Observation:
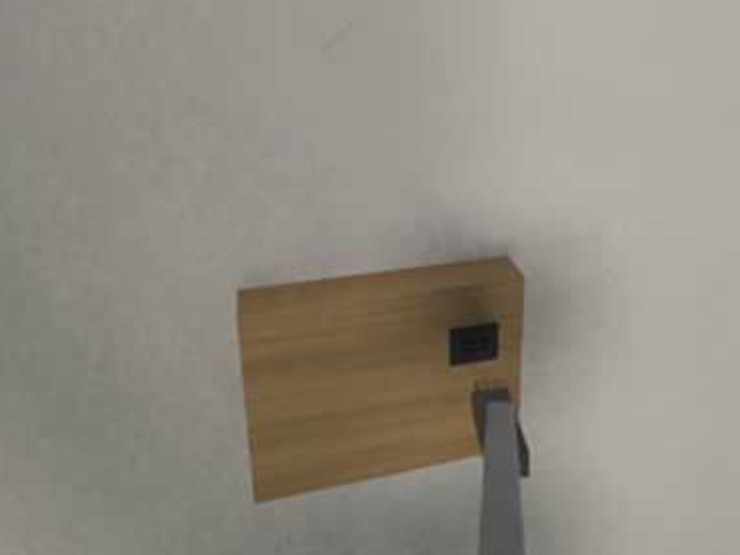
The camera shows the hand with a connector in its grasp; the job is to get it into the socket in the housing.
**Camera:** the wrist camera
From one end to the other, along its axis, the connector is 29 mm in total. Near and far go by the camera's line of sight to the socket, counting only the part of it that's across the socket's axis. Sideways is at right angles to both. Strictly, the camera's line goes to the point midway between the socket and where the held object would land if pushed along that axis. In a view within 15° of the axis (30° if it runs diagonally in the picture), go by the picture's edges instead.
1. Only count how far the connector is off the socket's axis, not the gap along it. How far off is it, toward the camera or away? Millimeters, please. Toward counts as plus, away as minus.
-1.6 mm

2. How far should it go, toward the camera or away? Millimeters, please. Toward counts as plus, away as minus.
+1.6 mm

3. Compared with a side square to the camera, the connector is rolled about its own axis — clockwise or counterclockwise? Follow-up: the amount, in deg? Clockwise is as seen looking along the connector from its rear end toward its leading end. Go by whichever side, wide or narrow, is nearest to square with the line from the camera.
13° clockwise

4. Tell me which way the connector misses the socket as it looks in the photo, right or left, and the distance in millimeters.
Left, 2.4 millimeters

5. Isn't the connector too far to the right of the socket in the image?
No

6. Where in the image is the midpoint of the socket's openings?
[475, 345]

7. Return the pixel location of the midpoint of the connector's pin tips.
[485, 385]

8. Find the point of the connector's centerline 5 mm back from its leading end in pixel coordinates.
[489, 398]

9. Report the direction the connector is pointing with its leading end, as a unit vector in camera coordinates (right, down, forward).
[-0.18, -0.29, 0.94]

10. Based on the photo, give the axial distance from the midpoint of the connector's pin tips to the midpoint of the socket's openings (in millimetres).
13.4

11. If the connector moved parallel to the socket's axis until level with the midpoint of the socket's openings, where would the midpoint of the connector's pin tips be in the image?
[469, 355]
